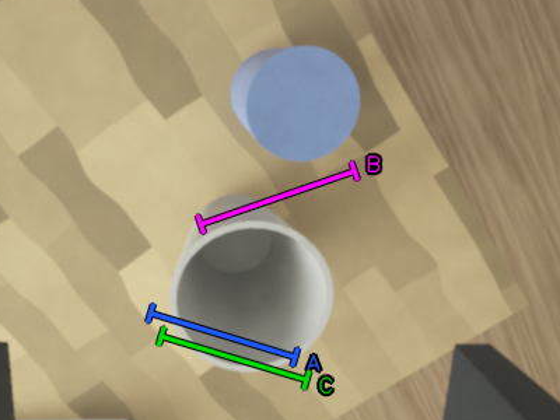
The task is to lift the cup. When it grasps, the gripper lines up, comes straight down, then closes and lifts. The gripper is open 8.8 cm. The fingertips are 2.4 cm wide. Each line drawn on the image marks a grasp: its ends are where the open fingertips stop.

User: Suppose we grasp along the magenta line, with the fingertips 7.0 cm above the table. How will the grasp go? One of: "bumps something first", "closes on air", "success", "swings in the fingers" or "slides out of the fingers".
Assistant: bumps something first
